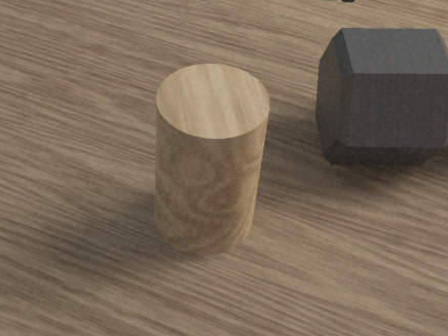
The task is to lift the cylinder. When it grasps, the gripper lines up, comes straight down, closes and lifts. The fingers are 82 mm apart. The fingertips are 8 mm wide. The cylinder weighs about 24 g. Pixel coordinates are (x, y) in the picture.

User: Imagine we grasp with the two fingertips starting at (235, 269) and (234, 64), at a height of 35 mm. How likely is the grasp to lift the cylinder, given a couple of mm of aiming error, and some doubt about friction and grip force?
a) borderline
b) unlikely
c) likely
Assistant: a
